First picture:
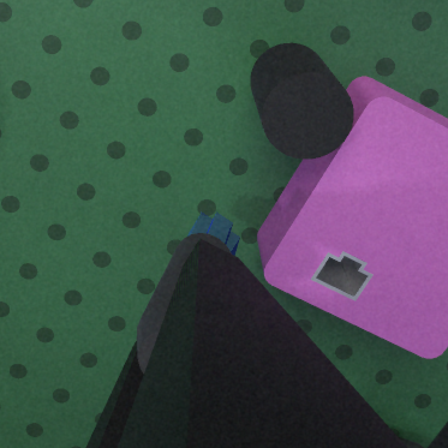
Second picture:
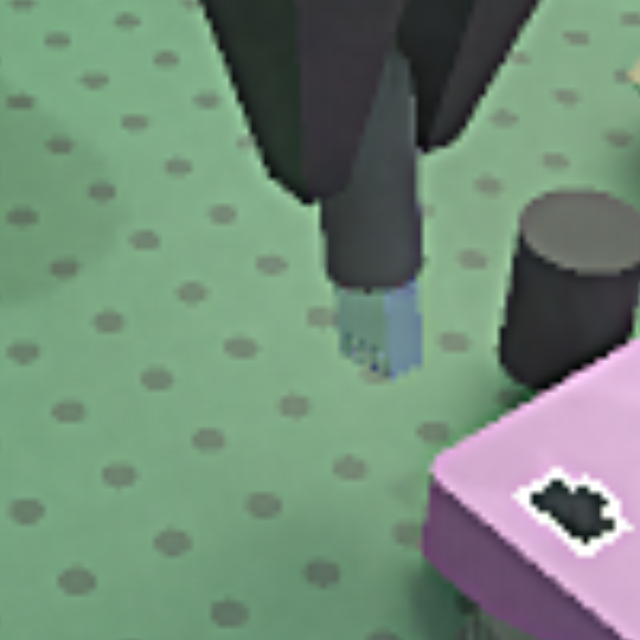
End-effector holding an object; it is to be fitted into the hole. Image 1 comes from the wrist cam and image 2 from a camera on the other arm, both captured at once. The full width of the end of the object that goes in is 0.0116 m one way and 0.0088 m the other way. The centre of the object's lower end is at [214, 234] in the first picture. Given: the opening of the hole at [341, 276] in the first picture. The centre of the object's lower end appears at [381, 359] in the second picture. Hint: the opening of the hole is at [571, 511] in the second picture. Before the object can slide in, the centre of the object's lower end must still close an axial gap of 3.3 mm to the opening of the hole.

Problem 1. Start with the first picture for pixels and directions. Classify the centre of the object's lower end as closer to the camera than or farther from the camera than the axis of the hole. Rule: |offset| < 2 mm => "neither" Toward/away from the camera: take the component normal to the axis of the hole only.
closer
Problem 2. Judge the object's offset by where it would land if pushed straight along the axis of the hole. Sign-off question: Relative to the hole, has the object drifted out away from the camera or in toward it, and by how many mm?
In toward the camera, 23.1 mm
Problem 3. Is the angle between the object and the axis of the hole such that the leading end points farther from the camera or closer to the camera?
farther
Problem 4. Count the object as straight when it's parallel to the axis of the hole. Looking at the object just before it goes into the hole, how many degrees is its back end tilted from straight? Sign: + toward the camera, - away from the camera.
+11°
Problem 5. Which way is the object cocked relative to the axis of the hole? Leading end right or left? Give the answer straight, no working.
right
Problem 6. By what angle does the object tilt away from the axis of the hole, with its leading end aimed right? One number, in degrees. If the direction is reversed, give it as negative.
+10
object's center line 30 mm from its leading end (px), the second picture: [368, 177]
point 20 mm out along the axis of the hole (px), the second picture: [595, 409]
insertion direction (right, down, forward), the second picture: [-0.06, 0.81, 0.58]
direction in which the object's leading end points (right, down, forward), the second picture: [0.08, 0.91, 0.39]
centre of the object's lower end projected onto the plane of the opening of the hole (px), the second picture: [379, 376]
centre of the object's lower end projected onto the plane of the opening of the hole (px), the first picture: [214, 226]
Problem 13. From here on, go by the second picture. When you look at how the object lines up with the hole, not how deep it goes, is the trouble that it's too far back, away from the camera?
Yes
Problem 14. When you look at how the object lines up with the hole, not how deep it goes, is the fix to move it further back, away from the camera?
No
